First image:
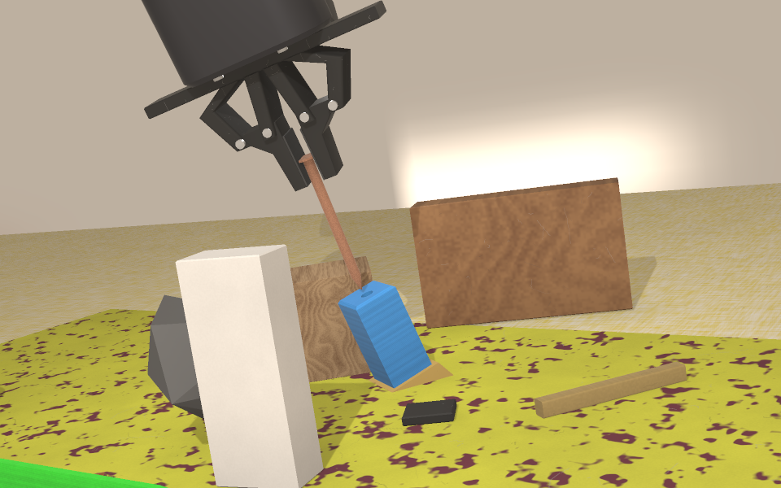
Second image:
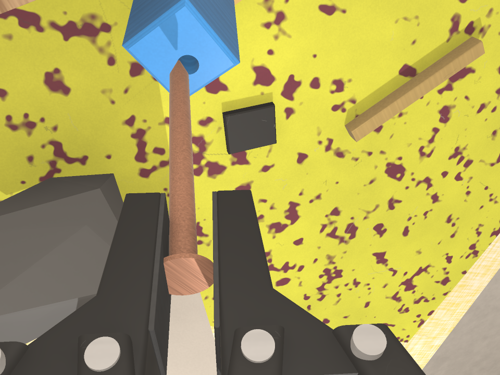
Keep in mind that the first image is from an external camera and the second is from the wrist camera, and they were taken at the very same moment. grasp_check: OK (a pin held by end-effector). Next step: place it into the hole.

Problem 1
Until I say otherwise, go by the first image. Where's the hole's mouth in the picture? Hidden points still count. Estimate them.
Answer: (366, 294)
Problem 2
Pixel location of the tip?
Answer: (361, 289)
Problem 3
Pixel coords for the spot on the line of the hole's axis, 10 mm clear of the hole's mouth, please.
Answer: (358, 277)
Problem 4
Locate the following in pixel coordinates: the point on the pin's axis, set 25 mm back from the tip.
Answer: (343, 245)
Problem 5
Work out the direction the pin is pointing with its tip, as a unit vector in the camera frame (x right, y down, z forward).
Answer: [0.36, 0.89, 0.28]
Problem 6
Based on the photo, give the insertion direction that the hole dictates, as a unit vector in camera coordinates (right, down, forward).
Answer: [0.40, 0.87, 0.27]
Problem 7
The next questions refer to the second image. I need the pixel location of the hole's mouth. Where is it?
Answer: (188, 64)
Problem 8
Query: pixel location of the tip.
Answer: (178, 61)
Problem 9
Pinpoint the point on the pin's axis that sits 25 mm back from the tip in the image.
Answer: (180, 113)
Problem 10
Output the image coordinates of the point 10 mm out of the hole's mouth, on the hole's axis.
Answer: (187, 83)
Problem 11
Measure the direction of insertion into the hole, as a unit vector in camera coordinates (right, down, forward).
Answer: [-0.07, -0.71, 0.70]
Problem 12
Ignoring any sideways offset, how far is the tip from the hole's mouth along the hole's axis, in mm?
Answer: 3 mm
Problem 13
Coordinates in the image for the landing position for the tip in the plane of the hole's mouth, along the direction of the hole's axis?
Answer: (179, 56)
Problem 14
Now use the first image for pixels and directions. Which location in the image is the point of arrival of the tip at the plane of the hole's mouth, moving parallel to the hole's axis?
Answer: (363, 293)
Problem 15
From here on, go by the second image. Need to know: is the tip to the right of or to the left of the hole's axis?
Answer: Left
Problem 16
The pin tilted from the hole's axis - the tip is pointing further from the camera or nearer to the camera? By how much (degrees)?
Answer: 0°
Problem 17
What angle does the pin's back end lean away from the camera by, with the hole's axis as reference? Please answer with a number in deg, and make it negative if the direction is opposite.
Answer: 0
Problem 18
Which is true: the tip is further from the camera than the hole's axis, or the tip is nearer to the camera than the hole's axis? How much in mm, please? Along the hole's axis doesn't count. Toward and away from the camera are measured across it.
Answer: 2 mm nearer
